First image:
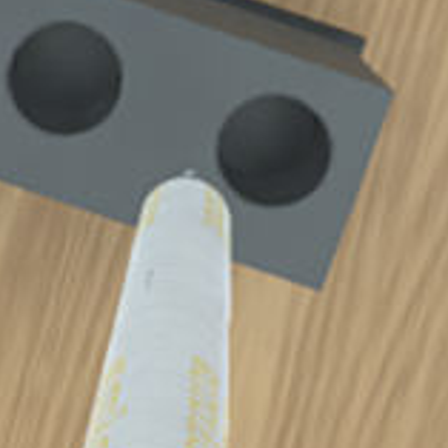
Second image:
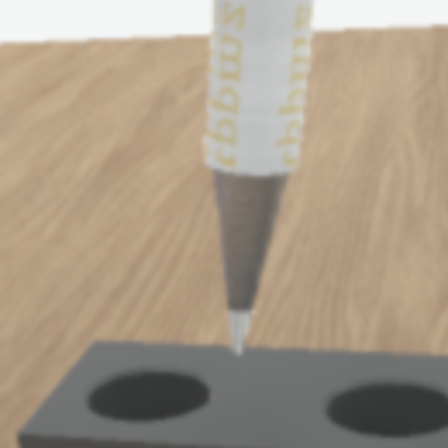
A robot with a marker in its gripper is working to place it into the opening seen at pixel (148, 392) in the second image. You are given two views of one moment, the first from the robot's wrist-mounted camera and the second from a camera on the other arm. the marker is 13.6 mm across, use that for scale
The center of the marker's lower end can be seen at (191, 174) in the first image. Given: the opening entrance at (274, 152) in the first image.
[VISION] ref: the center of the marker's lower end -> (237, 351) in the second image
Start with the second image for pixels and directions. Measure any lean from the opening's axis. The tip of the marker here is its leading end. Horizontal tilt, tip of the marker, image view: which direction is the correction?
Right
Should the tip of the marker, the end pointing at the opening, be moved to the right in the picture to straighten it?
Yes
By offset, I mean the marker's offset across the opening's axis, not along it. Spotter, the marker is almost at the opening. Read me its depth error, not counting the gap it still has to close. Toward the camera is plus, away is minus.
-3.6 mm
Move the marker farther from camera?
No
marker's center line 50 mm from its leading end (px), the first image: (179, 269)
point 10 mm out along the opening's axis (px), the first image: (281, 168)
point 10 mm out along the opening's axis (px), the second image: (143, 332)
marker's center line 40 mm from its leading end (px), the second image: (258, 70)
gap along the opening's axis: 4.5 mm
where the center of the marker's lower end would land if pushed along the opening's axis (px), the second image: (238, 378)
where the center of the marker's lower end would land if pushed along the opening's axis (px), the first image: (189, 167)
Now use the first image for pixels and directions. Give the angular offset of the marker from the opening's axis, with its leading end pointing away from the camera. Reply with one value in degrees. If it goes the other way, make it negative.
+3
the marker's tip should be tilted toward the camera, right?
yes
